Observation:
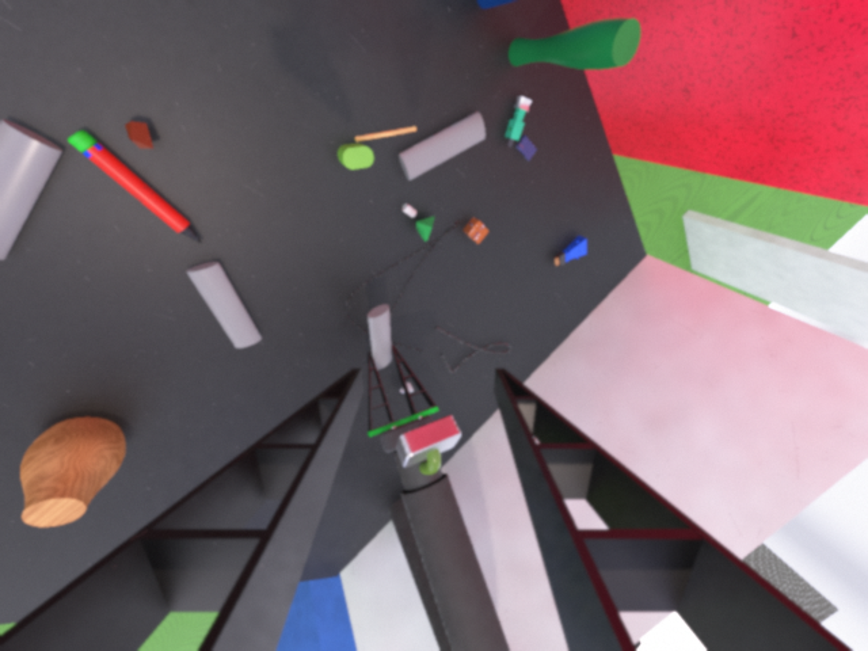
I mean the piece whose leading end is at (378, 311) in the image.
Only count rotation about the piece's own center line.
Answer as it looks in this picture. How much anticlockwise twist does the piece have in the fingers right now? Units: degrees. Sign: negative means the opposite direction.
18.7

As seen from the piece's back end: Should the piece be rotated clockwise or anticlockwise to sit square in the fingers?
Anticlockwise
